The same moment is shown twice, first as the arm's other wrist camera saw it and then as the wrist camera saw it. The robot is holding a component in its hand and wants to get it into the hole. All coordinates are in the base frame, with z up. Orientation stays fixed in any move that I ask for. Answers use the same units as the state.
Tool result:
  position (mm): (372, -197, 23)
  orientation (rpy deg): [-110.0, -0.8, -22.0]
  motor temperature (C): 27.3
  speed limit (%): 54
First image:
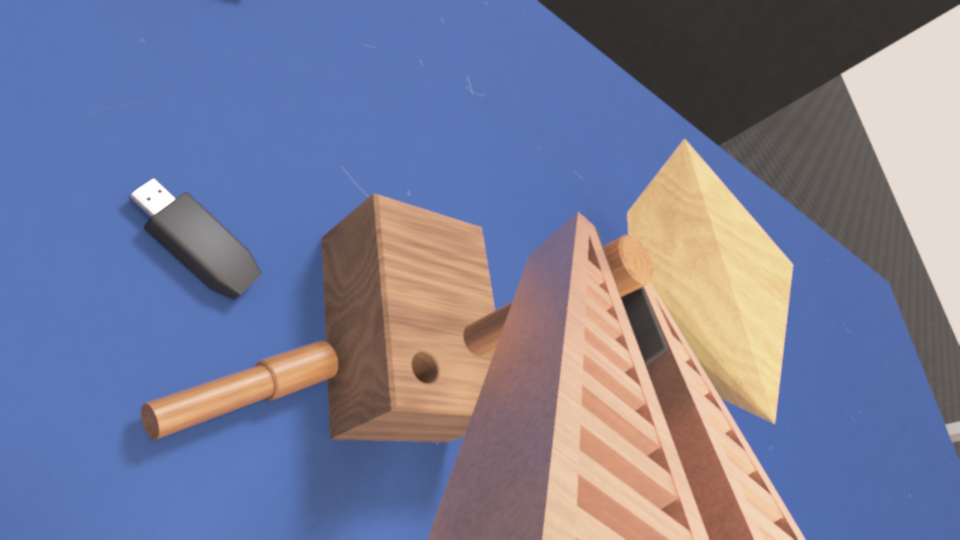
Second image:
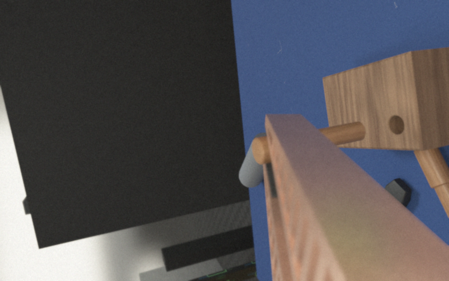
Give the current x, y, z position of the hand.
(372, -197, 23)
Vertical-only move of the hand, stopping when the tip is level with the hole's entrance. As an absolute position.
(372, -197, 5)
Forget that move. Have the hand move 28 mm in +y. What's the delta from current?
(0, 28, 0)
